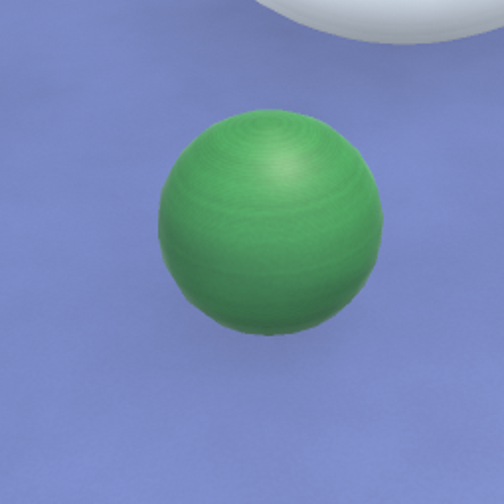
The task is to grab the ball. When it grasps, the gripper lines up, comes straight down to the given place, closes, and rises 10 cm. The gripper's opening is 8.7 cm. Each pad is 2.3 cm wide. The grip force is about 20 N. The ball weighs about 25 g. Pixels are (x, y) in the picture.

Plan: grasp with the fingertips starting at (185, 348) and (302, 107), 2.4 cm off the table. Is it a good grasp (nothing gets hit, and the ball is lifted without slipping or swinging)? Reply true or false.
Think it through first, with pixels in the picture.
Way in: clear.
The fingers overlap it by 1.9 cm from their tips.
Width at the pads: 4.1 cm
Once gripped, the pads press on it about 10° from head-on.
Weight: about 25 g
Center of mass: (270, 222), 0.3 cm horizontally from the middle of where it's gripped
The pads can hold that.
Answer: true
